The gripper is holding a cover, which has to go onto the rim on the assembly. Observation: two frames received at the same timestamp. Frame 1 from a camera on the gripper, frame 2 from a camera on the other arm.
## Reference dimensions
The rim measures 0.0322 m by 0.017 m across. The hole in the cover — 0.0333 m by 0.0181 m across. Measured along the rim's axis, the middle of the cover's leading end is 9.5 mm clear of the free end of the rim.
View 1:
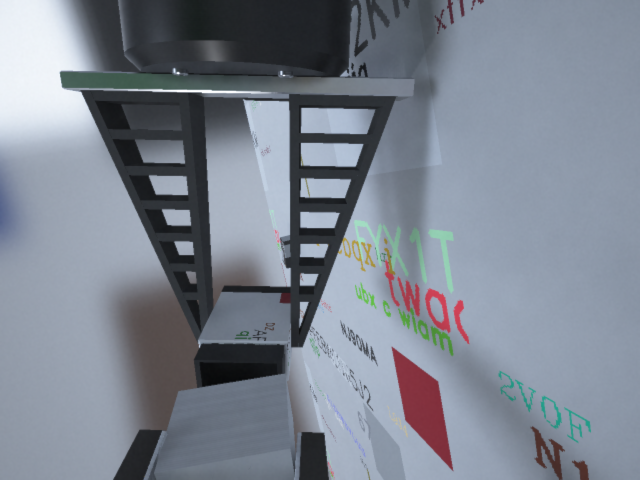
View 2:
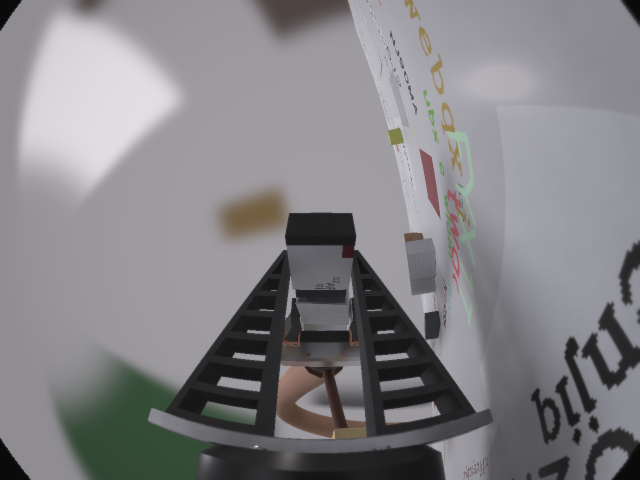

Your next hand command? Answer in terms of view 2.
Tilt the cover's tail end 7° left, pivoting on its leading end. Roll it 7° clockwise, as seen from its tail end. Move the cover 1.3 mm left and 2.9 mm to the near side. Then push it straight on.
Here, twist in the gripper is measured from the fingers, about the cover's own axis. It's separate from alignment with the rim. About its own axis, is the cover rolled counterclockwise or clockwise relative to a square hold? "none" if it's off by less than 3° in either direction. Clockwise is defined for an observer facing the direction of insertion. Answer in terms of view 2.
counterclockwise
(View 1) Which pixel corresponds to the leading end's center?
[238, 404]
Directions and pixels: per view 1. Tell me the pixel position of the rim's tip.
[239, 379]
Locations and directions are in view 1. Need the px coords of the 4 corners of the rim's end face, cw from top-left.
[193, 359], [282, 361], [283, 397], [198, 396]
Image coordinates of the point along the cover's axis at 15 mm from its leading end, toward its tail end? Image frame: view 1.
[234, 441]
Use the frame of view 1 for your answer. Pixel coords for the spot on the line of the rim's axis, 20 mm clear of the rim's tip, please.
[227, 423]
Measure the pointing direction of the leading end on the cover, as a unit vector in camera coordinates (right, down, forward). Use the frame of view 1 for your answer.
[-0.13, -0.37, 0.92]
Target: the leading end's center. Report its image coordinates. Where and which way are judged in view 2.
[322, 292]
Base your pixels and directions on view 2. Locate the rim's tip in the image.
[320, 287]
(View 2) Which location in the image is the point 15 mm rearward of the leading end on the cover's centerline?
[325, 303]
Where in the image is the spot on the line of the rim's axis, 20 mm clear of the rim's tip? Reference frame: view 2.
[320, 303]
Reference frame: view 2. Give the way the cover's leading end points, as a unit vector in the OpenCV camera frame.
[-0.13, -0.76, -0.63]
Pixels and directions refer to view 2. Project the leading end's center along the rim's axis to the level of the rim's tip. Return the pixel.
[322, 284]
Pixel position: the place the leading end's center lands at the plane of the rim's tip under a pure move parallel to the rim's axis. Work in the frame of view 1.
[243, 385]
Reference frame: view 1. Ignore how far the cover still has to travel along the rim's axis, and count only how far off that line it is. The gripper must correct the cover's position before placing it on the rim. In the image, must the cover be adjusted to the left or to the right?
To the left
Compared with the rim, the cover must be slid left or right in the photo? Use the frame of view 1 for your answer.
Left
